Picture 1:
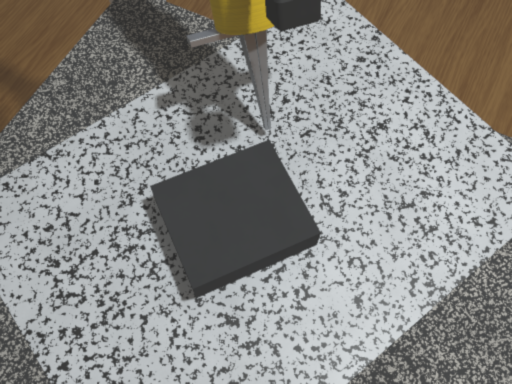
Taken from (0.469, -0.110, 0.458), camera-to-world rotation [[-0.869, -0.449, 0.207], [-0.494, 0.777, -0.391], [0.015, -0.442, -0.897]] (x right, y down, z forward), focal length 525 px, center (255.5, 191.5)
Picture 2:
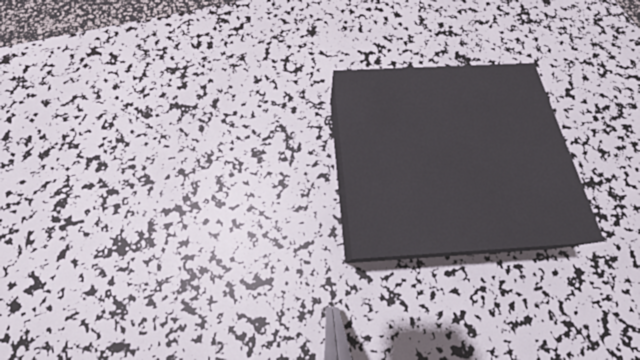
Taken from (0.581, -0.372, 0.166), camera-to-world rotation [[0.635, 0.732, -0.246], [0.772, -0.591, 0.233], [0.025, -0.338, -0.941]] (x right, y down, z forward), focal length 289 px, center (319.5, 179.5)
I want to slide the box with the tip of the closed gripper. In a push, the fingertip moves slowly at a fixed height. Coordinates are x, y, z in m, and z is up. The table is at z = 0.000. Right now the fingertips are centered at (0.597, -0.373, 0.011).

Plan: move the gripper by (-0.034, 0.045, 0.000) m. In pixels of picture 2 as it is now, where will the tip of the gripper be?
(354, 202)

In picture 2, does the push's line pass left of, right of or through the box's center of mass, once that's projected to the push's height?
Left of it

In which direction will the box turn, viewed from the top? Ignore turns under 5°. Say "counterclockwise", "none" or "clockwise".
clockwise

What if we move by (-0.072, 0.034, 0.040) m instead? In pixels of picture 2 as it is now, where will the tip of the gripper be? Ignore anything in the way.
(291, 129)

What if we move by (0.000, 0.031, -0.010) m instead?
(373, 269)
